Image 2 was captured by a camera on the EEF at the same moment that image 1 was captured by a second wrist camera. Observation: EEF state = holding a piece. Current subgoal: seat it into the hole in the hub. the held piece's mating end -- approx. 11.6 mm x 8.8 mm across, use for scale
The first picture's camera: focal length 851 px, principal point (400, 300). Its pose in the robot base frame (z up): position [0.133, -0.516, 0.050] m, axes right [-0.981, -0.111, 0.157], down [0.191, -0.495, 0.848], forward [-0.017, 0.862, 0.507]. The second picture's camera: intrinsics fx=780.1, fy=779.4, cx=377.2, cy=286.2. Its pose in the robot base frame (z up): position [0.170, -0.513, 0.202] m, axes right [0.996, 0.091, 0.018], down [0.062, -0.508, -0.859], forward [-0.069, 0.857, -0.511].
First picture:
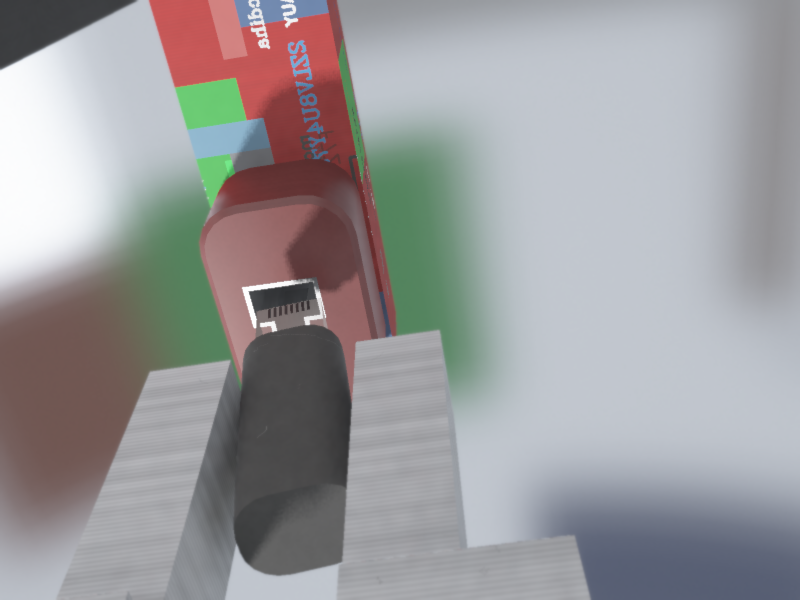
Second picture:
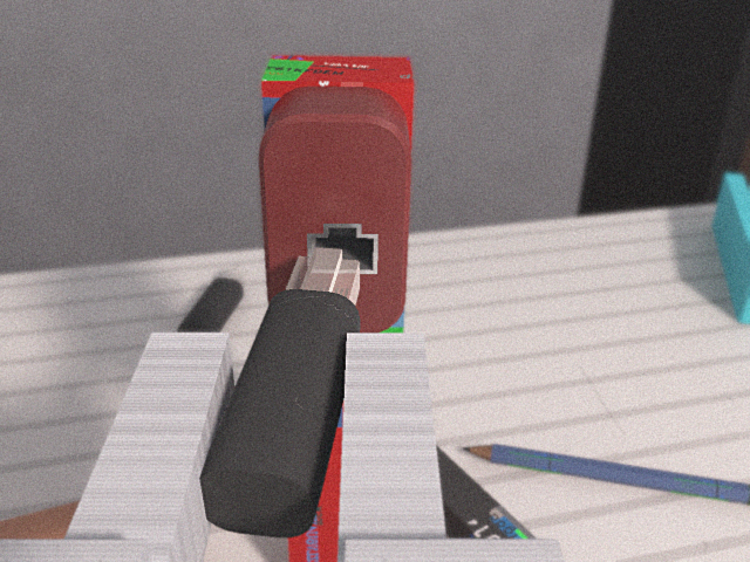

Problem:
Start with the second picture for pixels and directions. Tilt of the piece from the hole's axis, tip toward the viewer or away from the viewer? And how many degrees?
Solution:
Toward, 4°
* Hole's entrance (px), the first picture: (284, 302)
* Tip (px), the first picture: (292, 320)
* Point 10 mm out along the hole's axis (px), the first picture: (278, 331)
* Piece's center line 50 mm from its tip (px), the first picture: (300, 496)
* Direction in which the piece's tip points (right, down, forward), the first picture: [-0.13, -0.43, 0.89]
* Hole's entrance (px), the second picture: (342, 253)
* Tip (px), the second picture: (329, 272)
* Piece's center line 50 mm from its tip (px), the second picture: (266, 468)
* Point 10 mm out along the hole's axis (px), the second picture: (341, 279)
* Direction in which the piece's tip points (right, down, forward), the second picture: [0.13, -0.56, 0.82]
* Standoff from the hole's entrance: 7.0 mm
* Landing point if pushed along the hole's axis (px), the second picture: (331, 254)
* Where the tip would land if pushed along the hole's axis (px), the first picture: (296, 300)
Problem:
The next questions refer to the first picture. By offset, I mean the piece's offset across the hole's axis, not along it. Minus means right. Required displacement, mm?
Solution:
2.0 mm
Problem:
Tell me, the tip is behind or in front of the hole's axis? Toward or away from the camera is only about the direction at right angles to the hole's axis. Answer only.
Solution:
In front
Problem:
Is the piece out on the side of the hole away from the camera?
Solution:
No
